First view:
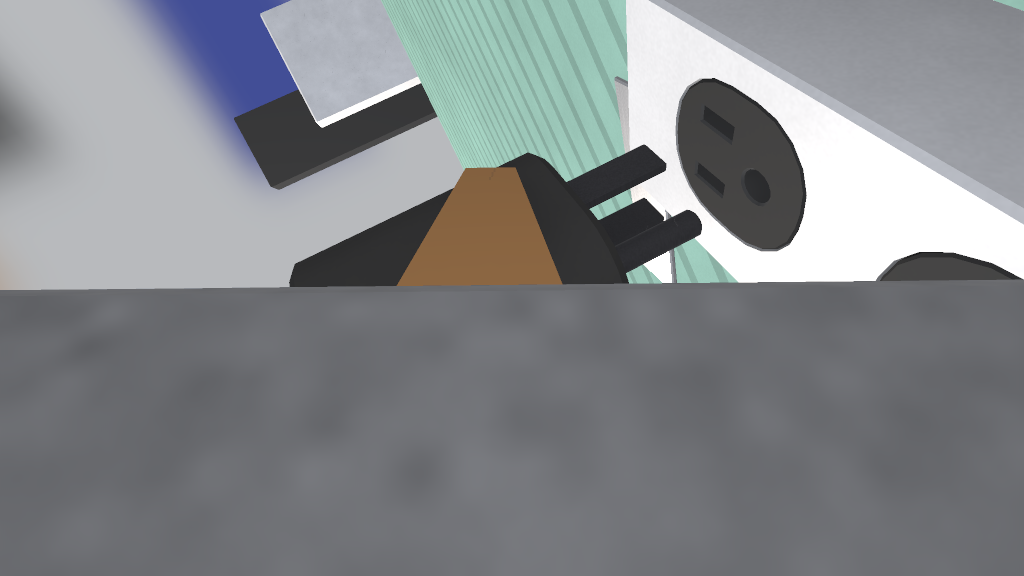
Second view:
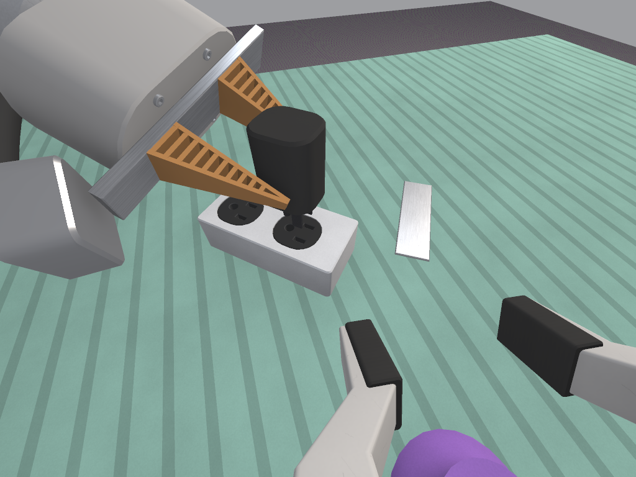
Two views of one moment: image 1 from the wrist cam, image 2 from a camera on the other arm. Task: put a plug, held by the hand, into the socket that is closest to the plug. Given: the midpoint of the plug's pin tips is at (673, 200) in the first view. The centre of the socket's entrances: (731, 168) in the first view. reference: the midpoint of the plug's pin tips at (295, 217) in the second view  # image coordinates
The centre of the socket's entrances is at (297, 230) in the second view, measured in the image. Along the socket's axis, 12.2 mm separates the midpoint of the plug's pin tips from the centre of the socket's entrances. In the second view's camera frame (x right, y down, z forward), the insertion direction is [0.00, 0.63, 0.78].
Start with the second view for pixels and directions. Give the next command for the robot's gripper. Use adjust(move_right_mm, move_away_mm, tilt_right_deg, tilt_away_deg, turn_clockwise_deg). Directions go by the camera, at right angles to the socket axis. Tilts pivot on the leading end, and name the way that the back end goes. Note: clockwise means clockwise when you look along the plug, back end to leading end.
adjust(0.3, -0.4, 0, 0, 0)
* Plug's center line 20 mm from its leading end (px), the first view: (571, 252)
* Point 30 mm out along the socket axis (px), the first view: (581, 244)
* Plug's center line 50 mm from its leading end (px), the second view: (288, 145)
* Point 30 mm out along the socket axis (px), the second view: (293, 196)
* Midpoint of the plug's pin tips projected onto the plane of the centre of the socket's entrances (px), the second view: (296, 229)
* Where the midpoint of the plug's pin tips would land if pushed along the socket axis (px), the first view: (733, 170)
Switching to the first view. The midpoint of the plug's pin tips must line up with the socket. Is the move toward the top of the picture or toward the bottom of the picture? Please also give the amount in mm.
Up, 0.5 mm
